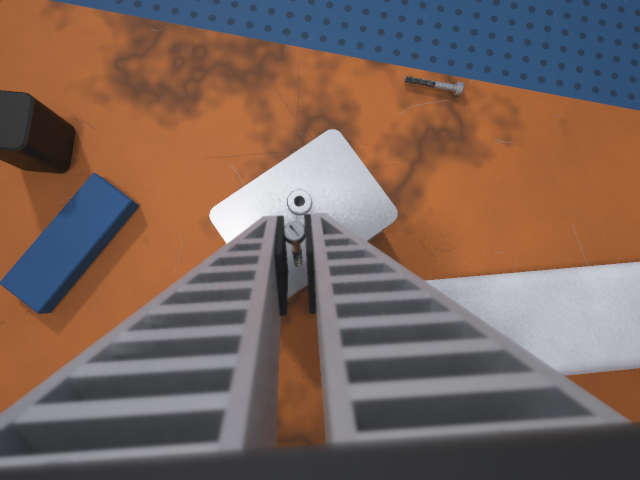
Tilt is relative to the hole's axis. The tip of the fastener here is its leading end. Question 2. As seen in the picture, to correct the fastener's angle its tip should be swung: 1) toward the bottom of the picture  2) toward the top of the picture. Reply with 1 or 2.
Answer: 2
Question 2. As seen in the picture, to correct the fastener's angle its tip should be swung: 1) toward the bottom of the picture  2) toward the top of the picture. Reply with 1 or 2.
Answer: 2
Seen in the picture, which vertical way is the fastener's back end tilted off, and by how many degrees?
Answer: Up, 14°
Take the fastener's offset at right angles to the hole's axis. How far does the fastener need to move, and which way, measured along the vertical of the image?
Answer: 22 mm toward the top
